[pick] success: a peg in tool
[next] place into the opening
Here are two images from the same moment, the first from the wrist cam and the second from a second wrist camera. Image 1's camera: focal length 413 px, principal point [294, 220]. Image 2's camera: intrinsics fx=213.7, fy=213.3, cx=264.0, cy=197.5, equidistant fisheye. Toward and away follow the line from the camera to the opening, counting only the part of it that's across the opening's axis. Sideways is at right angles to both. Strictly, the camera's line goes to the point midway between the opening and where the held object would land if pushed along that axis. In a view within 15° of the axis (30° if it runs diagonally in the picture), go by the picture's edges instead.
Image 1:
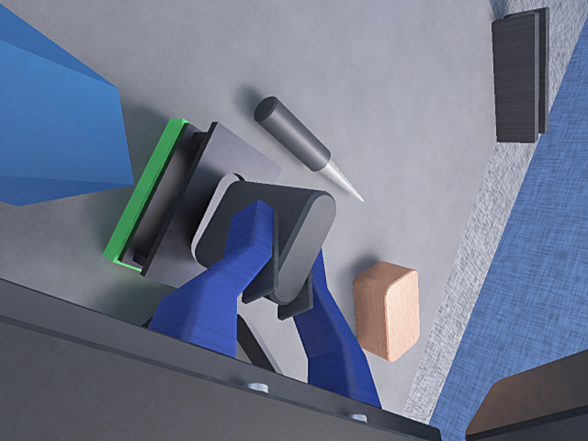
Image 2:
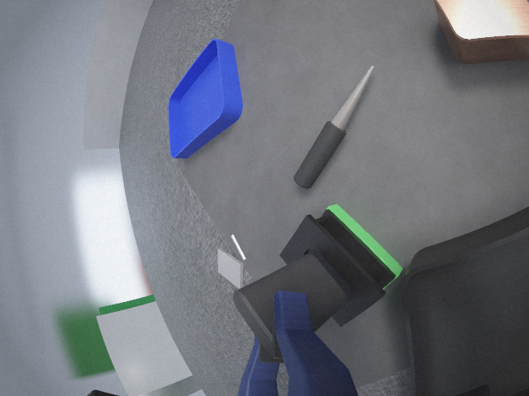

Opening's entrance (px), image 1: [220, 218]
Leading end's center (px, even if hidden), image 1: [223, 223]
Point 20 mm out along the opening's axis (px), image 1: [252, 227]
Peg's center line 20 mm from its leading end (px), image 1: [252, 231]
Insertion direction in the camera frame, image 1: [-0.67, -0.16, 0.72]
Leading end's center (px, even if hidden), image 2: [324, 279]
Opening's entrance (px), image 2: [326, 275]
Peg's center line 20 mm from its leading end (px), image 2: [300, 297]
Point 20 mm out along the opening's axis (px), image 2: [304, 290]
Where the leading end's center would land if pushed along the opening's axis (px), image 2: [327, 276]
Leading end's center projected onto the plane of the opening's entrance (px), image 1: [219, 221]
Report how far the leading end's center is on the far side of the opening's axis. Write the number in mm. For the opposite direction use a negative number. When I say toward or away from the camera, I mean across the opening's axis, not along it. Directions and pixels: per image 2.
-0.2
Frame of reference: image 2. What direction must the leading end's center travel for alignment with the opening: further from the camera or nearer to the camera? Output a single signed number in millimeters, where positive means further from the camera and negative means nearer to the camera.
0.2
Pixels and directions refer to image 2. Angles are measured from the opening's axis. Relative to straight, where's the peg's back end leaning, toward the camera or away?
It's leaning away from the camera.
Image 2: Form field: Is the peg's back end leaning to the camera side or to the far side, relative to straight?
The back end leans 4° to the far side.
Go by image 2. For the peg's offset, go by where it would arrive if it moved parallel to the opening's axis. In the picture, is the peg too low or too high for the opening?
It's too low in the picture.
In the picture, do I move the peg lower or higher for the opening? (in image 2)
Move it higher in the picture.
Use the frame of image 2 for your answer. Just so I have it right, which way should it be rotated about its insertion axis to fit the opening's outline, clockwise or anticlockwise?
Anticlockwise
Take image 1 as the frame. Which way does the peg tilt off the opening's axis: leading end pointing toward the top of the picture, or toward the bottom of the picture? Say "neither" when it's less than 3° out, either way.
neither
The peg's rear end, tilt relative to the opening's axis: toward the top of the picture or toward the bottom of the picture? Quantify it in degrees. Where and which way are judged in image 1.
0°
